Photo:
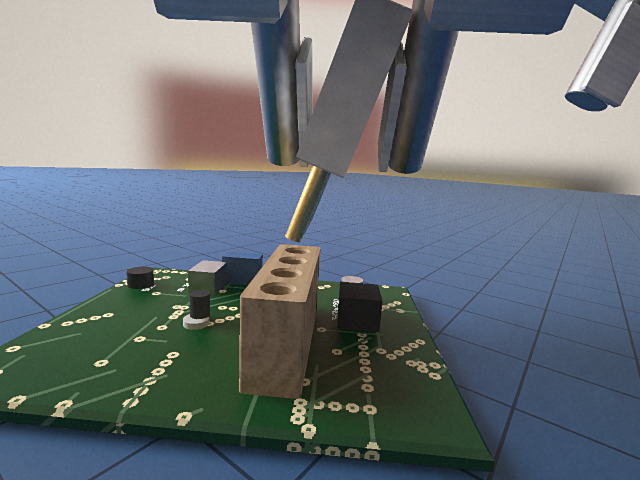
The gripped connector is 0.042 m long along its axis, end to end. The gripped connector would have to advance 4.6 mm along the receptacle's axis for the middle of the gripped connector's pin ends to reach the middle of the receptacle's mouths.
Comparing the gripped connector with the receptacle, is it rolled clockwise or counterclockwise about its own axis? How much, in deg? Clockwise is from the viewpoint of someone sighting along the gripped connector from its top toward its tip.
0.0°
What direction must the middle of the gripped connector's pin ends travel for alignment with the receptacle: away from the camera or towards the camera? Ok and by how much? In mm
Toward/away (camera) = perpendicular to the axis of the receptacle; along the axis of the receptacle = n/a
Towards, 15.0 mm
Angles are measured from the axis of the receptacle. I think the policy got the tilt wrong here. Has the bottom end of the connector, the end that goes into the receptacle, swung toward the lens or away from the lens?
away
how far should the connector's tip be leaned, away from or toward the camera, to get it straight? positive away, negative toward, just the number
-2.8°
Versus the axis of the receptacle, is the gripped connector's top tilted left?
No
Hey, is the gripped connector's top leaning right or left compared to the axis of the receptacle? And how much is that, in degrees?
Right, 18.5°
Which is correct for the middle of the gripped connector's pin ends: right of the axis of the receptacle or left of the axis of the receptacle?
Right
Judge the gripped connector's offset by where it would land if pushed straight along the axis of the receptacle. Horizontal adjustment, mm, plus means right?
-1.8 mm
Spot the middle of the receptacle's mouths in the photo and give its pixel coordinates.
(289, 266)
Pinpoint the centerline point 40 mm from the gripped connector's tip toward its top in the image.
(373, 45)
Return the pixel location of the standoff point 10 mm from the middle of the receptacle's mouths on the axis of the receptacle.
(292, 213)
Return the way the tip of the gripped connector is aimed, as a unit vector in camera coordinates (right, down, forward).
[-0.38, 0.90, 0.23]
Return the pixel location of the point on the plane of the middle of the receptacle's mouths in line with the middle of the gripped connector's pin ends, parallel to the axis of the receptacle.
(299, 247)
